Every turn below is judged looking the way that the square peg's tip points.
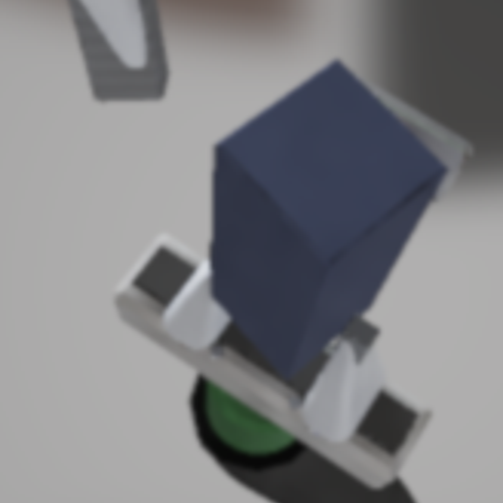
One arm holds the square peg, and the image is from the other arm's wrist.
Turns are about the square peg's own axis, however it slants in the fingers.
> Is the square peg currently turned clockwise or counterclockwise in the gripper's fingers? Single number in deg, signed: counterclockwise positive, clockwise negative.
15

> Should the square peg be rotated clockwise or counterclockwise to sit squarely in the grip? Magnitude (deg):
Clockwise, 15 degrees
